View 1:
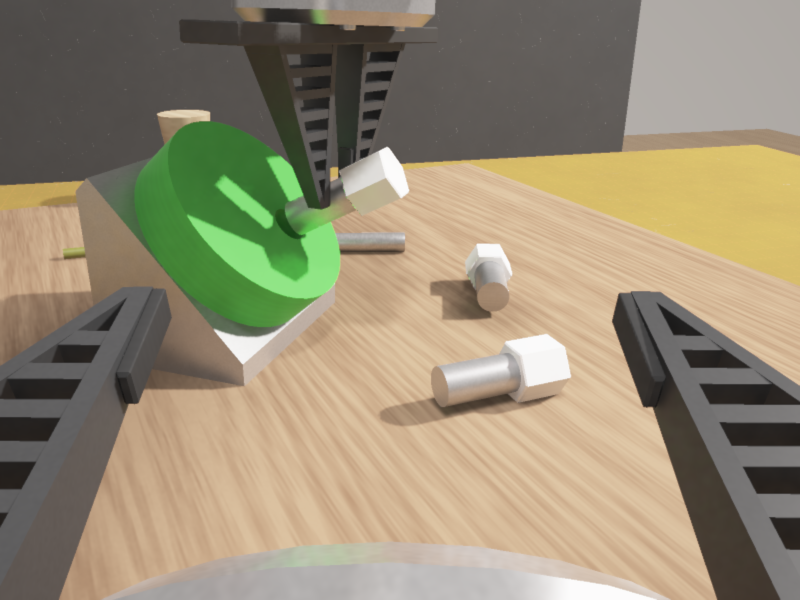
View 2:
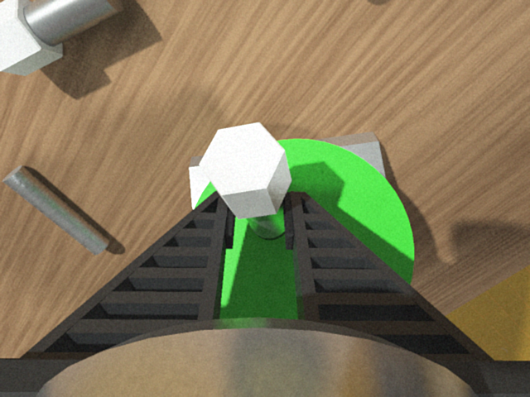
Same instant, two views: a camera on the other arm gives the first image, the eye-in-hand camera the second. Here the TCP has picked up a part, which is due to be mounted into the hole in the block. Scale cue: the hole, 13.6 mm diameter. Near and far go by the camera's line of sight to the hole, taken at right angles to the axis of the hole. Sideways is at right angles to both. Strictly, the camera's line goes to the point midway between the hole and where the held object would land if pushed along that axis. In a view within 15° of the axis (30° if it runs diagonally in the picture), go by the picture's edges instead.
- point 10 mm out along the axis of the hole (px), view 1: [306, 208]
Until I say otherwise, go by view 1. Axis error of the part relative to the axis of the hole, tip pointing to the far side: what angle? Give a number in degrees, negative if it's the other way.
-3.0
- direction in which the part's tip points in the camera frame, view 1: [-0.87, 0.34, 0.37]
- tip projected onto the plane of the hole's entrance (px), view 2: [269, 220]
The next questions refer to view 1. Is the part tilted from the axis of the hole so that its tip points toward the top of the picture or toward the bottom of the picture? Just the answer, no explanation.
up
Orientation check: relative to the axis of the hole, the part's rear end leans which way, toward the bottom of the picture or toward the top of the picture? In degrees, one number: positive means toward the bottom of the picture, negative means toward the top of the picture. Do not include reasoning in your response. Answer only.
14.3
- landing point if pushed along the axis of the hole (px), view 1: [289, 223]
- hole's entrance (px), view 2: [270, 220]
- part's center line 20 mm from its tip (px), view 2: [258, 195]
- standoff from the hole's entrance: 3.6 mm
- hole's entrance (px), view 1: [289, 224]
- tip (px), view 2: [269, 219]
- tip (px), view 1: [295, 218]
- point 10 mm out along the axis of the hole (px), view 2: [268, 217]
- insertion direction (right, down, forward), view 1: [-0.72, 0.52, 0.47]
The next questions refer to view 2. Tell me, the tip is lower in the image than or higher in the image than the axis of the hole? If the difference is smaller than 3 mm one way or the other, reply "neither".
neither
